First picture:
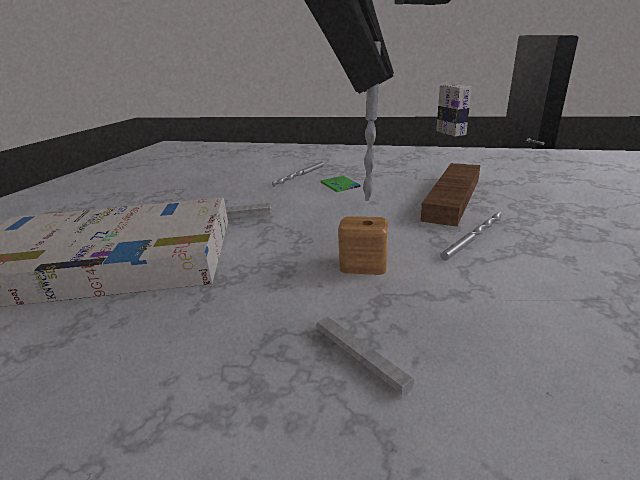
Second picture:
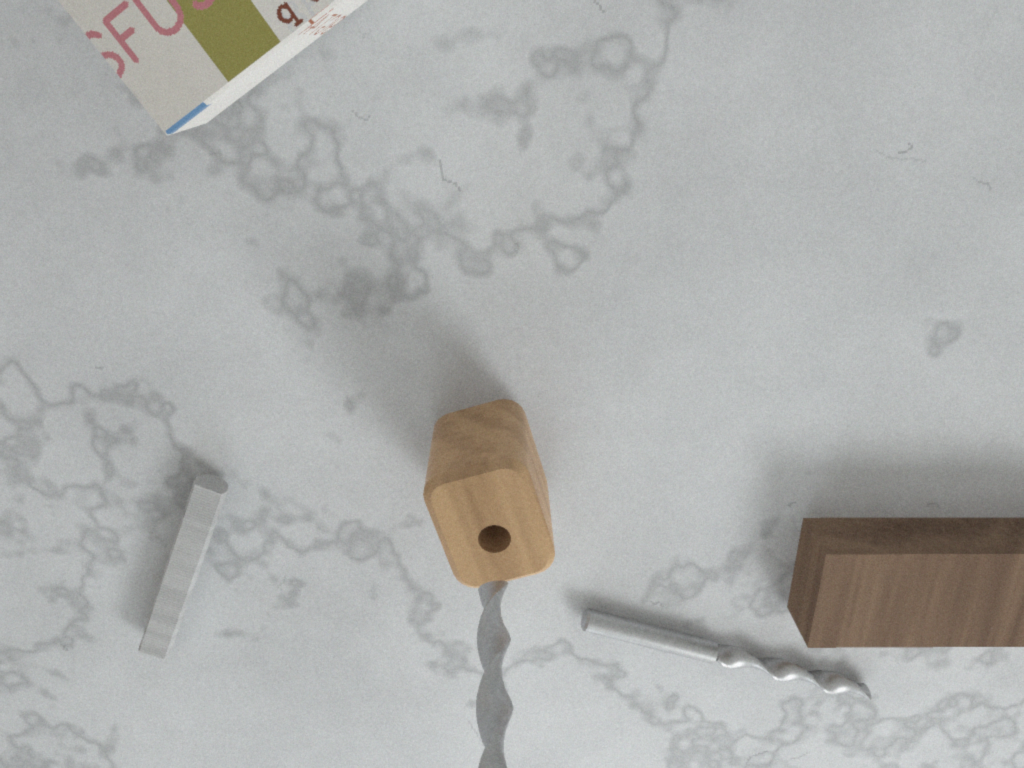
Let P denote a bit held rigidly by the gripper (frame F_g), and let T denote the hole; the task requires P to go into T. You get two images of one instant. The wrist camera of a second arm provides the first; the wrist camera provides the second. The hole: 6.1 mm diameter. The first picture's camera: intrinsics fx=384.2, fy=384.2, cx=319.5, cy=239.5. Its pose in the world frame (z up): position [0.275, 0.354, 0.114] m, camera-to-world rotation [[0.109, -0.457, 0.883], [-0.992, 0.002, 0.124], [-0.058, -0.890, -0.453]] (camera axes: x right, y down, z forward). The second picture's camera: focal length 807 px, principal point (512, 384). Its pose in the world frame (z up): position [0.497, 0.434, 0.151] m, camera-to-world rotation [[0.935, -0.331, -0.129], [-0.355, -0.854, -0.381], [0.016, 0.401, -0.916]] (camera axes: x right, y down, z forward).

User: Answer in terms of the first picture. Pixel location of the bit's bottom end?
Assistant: (367, 199)

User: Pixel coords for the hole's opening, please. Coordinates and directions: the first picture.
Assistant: (367, 223)

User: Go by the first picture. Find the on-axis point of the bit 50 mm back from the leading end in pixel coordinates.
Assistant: (372, 98)

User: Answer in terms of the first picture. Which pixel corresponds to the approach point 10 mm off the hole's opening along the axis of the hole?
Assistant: (367, 205)

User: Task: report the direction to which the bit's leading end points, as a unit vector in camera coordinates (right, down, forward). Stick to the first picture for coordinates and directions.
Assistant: [0.01, 0.89, 0.46]

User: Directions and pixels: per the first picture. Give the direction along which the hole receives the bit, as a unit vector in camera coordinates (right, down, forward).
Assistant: [0.06, 0.89, 0.45]

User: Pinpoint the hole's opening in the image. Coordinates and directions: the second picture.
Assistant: (494, 539)

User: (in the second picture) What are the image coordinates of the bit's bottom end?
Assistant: (493, 586)

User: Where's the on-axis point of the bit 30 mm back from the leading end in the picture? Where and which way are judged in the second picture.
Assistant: (494, 734)

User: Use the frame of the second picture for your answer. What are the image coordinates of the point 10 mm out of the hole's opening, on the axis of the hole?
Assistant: (494, 572)

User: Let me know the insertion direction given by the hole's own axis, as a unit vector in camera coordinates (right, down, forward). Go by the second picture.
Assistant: [-0.02, -0.40, 0.92]

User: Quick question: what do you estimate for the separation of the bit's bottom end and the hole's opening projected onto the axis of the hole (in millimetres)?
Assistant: 13.7 mm

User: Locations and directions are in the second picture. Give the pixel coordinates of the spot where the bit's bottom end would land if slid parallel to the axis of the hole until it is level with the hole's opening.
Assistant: (493, 539)

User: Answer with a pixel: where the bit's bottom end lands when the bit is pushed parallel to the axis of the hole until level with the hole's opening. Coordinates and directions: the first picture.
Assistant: (367, 223)

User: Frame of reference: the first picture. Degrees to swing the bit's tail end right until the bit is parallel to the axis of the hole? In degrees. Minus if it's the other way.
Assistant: -3

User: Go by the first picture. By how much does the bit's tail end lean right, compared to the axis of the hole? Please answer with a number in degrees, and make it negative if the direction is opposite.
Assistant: 3
